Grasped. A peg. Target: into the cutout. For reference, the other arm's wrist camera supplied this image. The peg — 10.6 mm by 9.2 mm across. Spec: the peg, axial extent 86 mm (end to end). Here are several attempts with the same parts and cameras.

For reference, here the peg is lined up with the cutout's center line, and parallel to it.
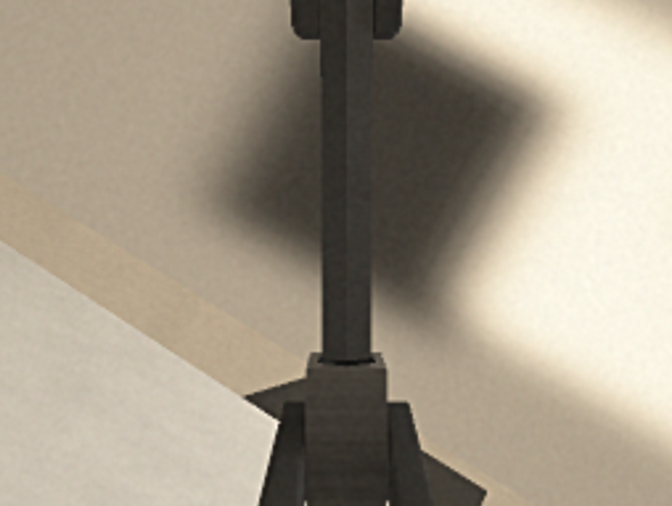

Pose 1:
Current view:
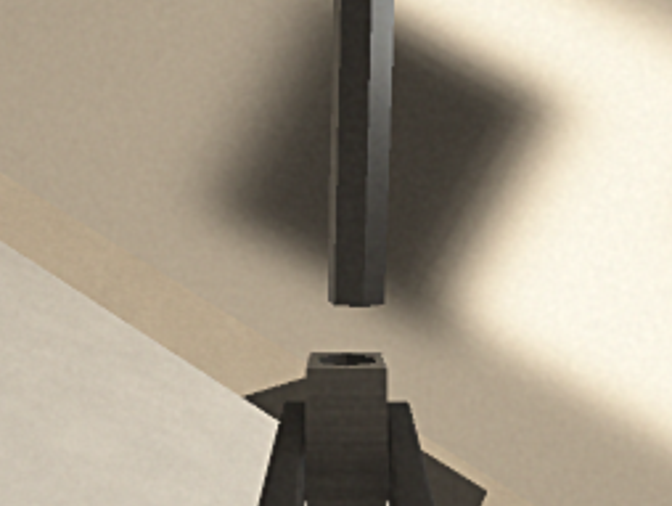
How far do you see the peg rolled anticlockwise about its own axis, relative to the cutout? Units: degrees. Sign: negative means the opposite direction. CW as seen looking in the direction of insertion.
14

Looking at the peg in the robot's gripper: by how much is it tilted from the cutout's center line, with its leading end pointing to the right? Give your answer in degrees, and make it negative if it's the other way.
-1

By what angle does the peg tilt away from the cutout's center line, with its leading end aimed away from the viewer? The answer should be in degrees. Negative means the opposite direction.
3
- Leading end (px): (355, 302)
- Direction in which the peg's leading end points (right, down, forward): [-0.02, 0.99, 0.14]

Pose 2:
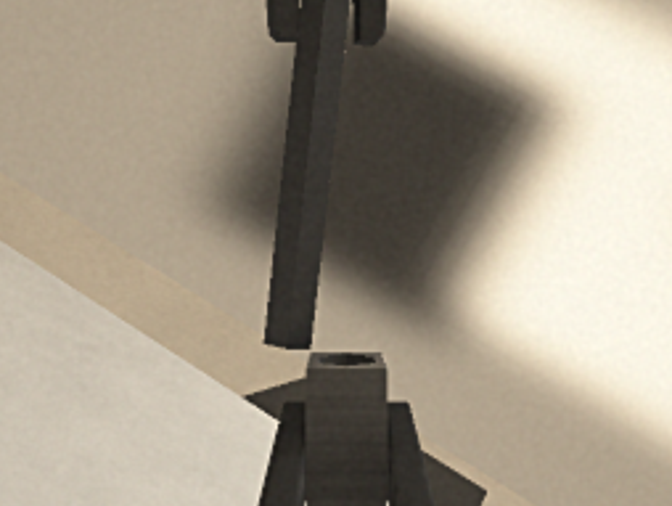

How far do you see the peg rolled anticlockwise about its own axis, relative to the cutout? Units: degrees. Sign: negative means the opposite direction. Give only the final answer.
1

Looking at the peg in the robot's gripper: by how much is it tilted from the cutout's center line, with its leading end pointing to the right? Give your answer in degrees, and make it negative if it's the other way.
-7

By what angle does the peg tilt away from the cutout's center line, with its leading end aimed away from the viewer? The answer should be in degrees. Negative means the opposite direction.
0
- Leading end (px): (287, 344)
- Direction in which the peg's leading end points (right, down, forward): [-0.12, 0.99, 0.09]

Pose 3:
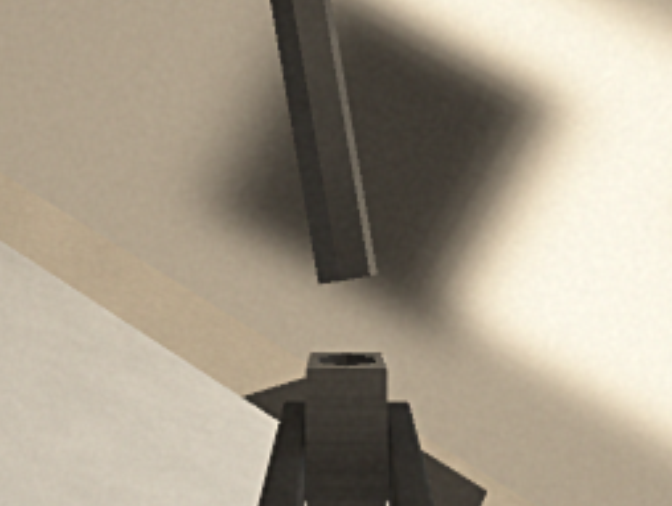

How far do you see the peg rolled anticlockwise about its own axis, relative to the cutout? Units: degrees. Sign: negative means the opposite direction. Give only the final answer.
-14

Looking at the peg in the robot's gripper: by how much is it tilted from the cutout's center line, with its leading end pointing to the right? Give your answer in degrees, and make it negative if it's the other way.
10

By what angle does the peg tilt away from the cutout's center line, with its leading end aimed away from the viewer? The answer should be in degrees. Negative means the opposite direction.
-4
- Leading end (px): (348, 279)
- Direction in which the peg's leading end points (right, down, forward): [0.17, 0.99, 0.03]

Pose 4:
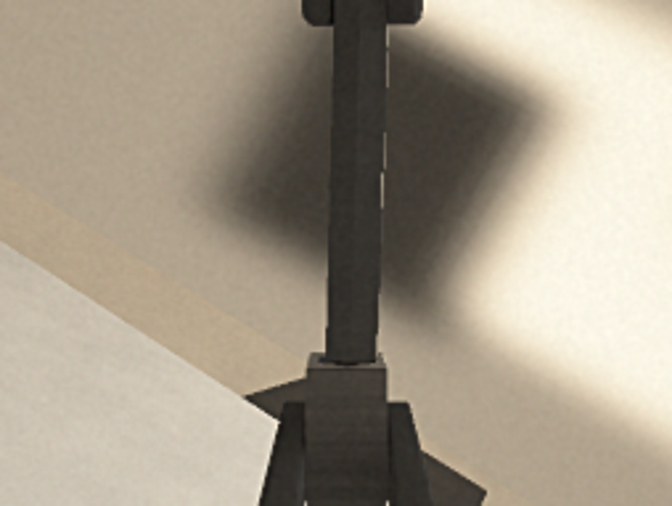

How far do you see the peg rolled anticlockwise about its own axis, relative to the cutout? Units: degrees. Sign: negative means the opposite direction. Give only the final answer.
-5

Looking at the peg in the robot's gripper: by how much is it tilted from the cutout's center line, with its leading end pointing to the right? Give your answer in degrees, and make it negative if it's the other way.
-2

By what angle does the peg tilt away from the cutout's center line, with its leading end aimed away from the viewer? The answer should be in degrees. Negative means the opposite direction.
0
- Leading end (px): (352, 356)
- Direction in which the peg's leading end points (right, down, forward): [-0.03, 0.99, 0.10]

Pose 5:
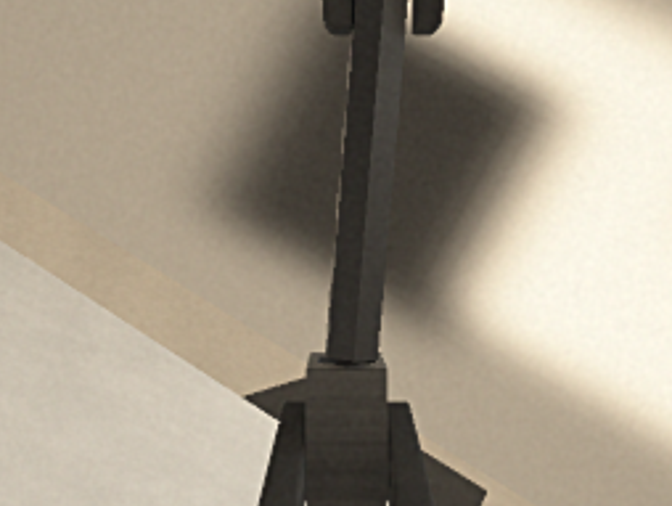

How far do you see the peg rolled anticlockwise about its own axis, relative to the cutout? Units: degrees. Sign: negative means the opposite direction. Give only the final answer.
5

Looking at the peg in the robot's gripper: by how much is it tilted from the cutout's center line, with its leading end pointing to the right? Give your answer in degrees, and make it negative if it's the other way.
-5

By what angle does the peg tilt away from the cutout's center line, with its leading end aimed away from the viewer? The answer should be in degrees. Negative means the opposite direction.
-3
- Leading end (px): (351, 356)
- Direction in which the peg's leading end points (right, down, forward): [-0.08, 1.00, 0.05]
